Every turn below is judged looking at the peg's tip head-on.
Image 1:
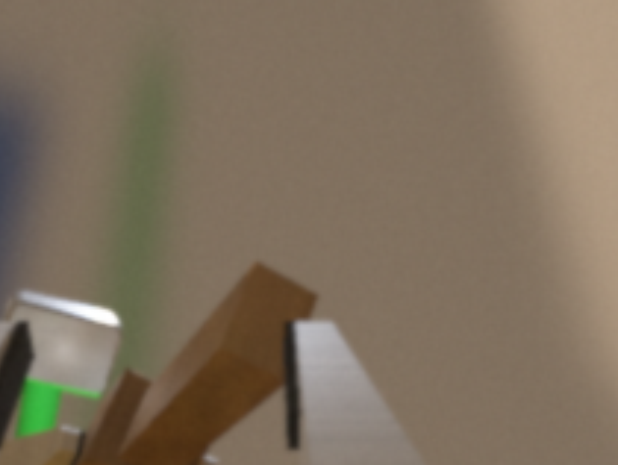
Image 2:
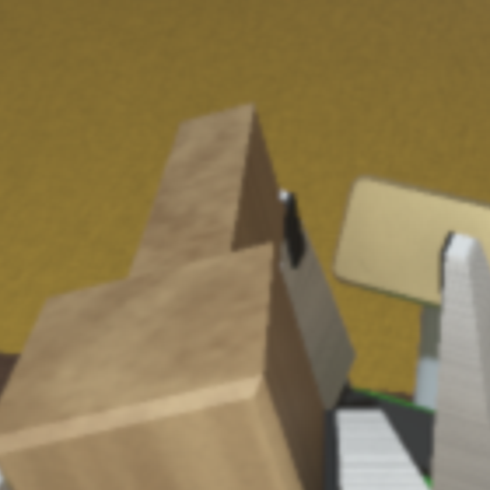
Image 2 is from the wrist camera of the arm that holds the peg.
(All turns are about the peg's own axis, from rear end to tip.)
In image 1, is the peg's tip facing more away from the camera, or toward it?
Toward

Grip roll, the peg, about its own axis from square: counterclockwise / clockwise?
Clockwise
